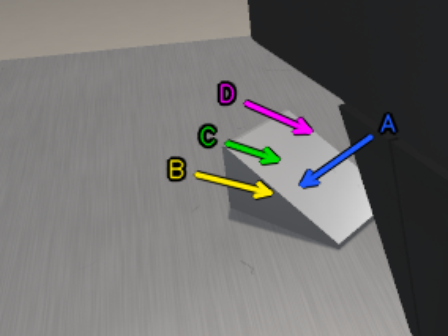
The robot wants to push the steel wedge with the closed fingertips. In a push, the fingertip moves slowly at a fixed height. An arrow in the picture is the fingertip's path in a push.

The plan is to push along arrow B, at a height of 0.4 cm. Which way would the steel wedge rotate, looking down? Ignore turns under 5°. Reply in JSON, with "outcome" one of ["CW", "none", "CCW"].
{"outcome": "CCW"}
